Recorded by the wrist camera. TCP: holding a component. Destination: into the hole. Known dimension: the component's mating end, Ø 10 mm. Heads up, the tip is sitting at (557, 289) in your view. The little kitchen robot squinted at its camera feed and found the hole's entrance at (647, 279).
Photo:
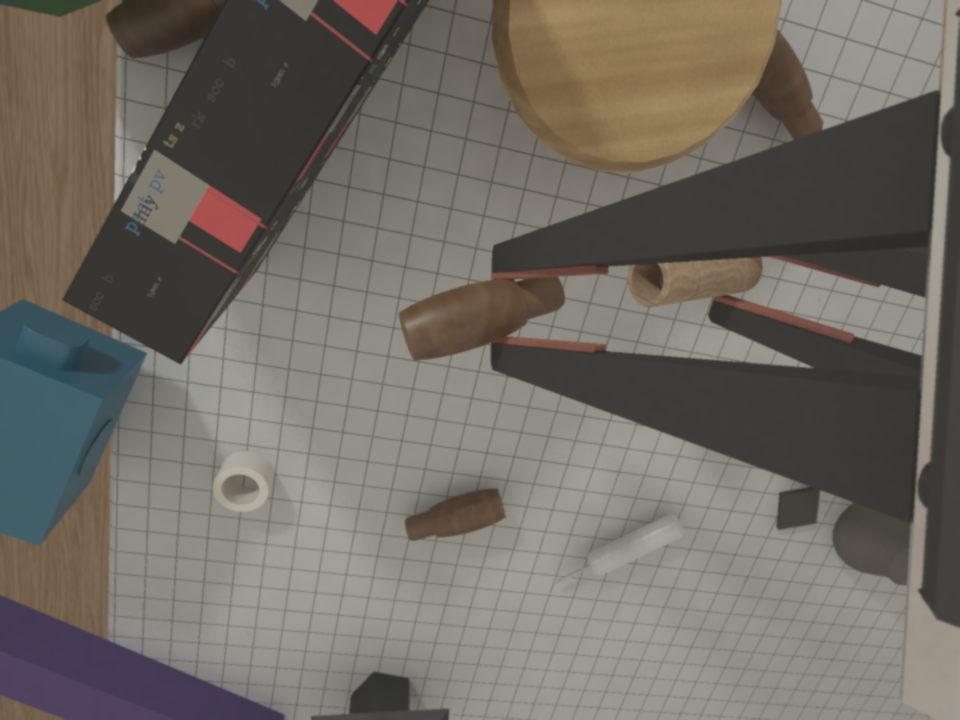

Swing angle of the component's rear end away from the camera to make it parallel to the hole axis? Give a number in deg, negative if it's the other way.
-19
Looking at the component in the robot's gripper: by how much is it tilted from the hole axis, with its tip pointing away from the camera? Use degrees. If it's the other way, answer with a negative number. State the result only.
-19
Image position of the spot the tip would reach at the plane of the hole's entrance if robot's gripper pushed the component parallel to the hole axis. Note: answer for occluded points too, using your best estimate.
(638, 279)
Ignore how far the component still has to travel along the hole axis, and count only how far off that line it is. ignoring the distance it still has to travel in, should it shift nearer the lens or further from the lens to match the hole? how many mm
nearer the lens, 2.9 mm
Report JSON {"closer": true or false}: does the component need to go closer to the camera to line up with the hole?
{"closer": true}
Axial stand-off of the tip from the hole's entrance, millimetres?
28.7 mm
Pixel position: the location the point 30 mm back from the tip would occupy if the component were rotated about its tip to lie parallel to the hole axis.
(454, 303)
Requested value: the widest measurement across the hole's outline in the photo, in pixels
42 px
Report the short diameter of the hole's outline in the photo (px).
32 px
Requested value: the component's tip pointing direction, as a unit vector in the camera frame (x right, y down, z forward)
[0.93, -0.30, 0.19]
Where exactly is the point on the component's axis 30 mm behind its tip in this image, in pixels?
(444, 324)
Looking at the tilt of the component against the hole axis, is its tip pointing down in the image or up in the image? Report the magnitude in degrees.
Up, 9°
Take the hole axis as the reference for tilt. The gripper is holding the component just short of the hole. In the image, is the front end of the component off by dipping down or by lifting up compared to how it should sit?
up
